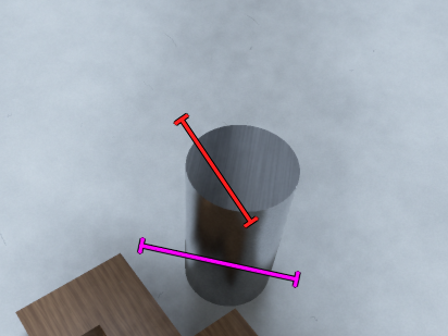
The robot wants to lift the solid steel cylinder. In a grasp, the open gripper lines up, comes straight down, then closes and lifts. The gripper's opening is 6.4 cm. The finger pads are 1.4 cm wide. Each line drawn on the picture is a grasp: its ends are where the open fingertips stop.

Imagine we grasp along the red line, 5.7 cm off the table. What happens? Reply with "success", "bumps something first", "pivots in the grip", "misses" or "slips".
bumps something first
